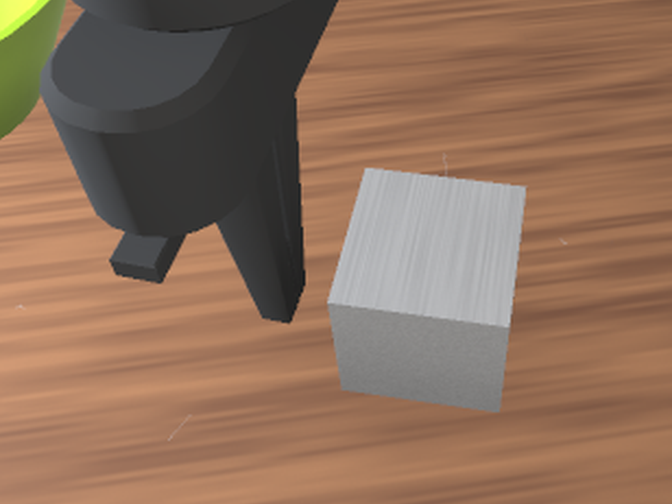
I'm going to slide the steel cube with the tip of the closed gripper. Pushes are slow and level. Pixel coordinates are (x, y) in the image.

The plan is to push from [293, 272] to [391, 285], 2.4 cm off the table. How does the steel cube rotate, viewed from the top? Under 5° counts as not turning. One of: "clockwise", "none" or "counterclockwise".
none
